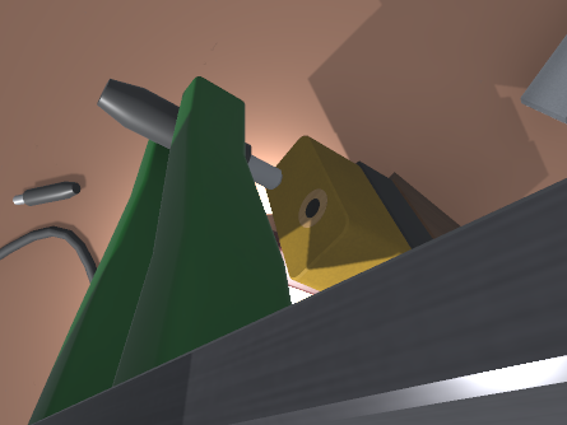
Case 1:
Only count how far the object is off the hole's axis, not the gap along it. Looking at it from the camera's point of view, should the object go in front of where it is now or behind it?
behind
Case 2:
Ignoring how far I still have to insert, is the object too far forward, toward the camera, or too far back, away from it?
It's too far forward.
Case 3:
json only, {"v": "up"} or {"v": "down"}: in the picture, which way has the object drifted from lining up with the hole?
{"v": "up"}
